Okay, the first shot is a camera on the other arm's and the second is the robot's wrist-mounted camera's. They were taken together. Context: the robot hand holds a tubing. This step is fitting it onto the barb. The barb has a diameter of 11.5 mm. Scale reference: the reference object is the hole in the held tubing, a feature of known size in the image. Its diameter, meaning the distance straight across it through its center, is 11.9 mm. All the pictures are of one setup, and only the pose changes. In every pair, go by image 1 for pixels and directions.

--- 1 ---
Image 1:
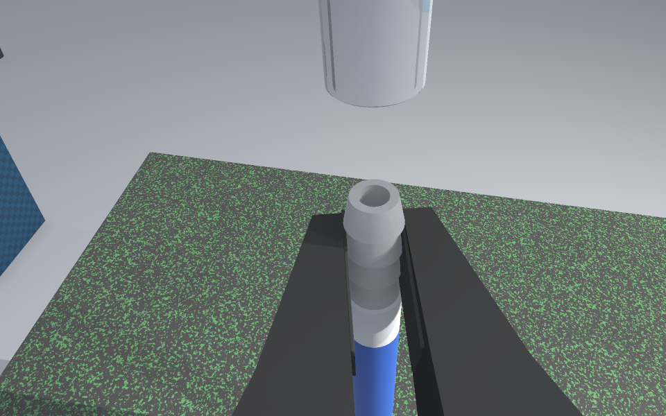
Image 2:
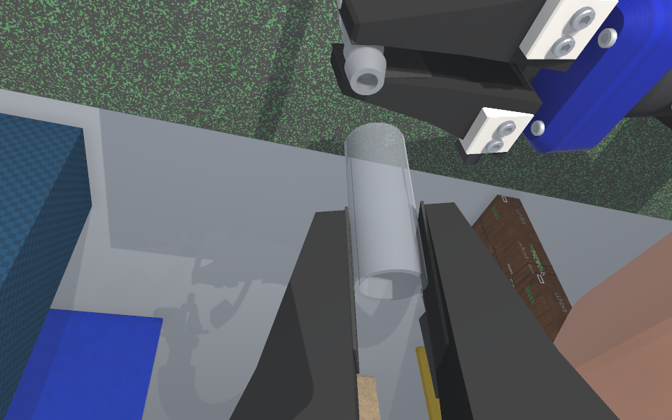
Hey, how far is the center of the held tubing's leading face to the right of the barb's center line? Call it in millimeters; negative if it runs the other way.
0
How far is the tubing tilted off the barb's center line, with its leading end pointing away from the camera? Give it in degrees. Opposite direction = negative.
0
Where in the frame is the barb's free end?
[373, 195]
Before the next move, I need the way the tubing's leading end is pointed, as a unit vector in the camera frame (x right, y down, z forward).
[0.06, 0.72, 0.69]
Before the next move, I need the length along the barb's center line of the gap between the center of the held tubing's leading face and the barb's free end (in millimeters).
22

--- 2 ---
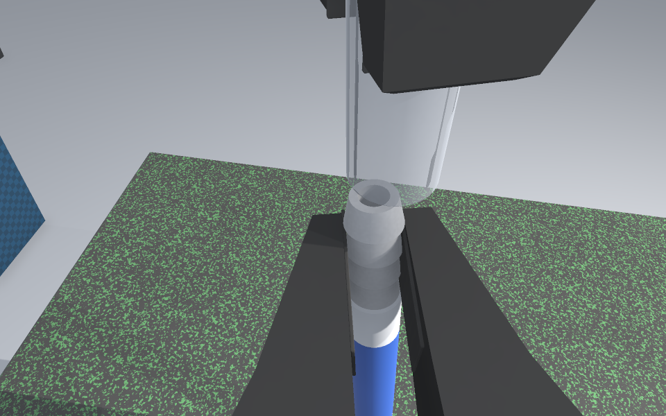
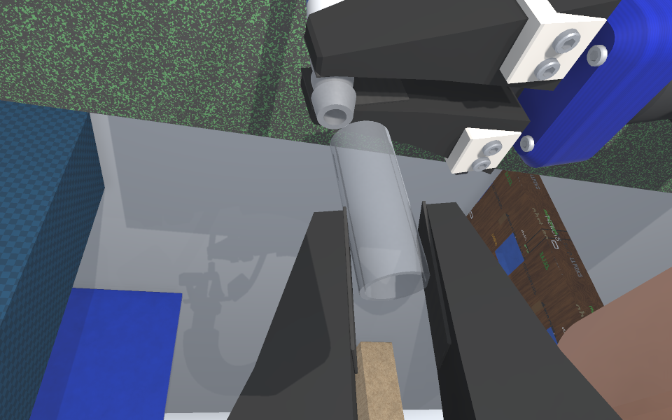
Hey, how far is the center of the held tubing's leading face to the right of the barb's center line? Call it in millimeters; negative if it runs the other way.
3
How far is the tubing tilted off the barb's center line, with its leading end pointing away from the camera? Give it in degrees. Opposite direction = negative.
6
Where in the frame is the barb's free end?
[373, 195]
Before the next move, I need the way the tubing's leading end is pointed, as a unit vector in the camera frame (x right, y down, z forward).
[0.03, 0.64, 0.77]
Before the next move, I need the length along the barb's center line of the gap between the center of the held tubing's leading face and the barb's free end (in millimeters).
9

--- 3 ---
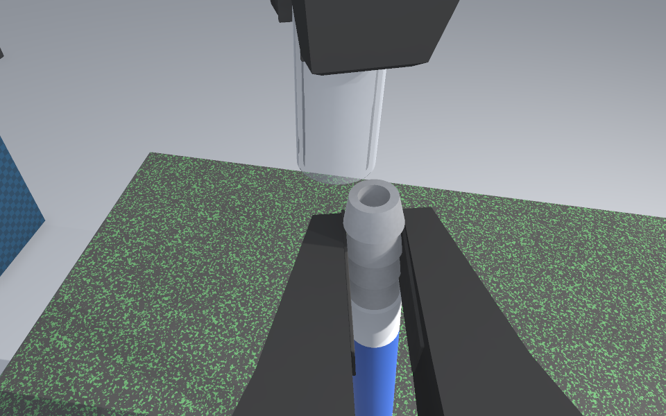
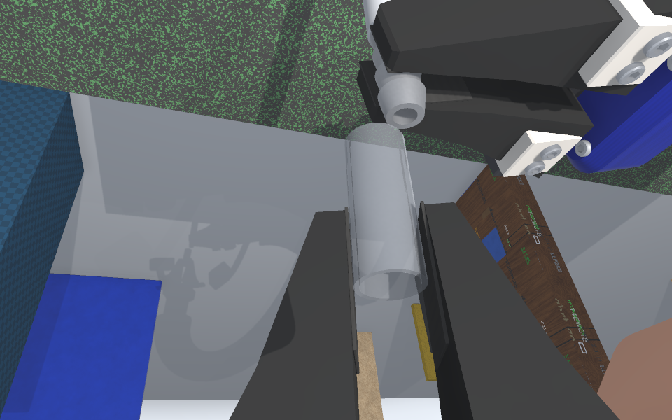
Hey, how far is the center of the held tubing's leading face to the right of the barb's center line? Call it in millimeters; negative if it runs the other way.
-7
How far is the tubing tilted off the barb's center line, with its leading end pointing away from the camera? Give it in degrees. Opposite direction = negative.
-2
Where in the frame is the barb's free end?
[373, 195]
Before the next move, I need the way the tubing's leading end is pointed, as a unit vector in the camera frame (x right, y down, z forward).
[-0.03, 0.75, 0.67]
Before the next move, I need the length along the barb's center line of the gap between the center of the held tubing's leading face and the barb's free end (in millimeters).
4

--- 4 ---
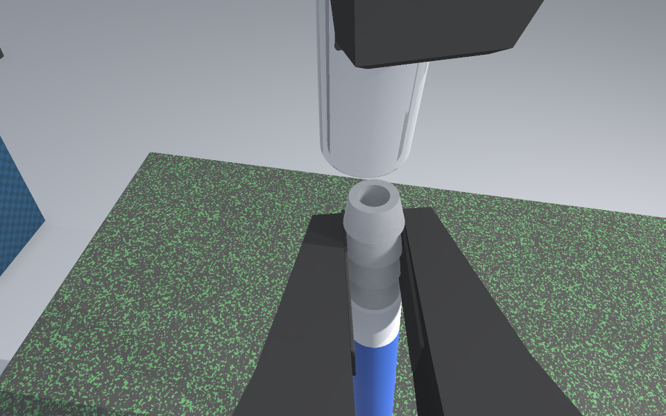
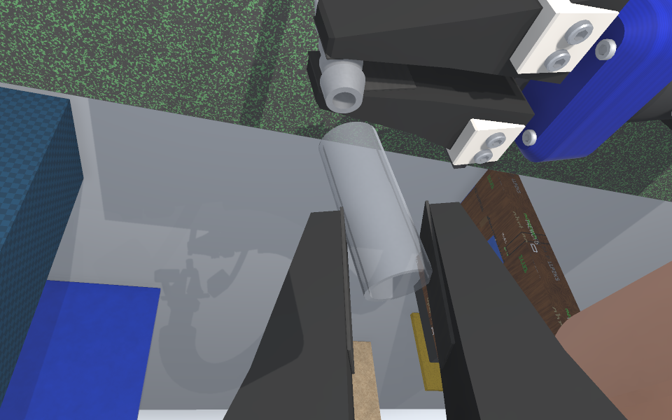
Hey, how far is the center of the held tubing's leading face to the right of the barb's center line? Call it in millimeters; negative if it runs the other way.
-1
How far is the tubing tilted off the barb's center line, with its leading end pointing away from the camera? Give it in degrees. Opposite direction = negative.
12
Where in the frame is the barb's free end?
[373, 195]
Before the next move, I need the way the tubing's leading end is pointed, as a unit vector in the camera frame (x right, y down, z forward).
[0.00, 0.56, 0.83]
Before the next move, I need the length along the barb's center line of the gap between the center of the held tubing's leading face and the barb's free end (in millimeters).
12

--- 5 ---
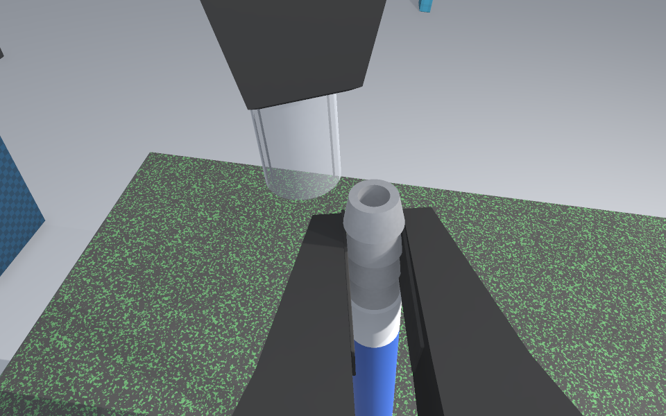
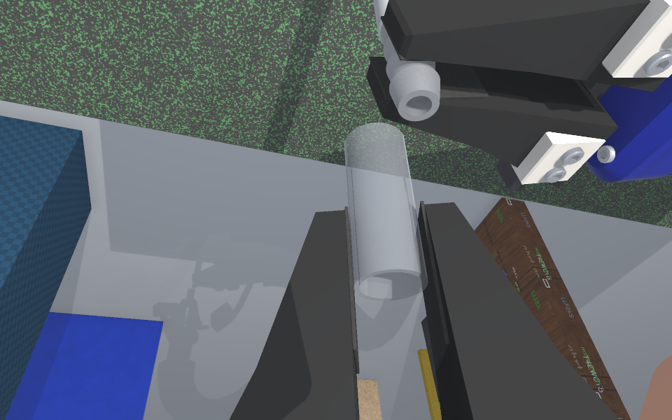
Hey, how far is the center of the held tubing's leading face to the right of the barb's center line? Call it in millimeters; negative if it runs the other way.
-13
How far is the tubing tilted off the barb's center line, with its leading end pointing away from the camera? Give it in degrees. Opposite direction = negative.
0
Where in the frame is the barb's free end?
[373, 195]
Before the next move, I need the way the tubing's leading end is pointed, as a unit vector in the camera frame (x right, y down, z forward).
[0.06, 0.72, 0.69]
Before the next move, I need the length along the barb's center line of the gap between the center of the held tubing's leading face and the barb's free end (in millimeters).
0
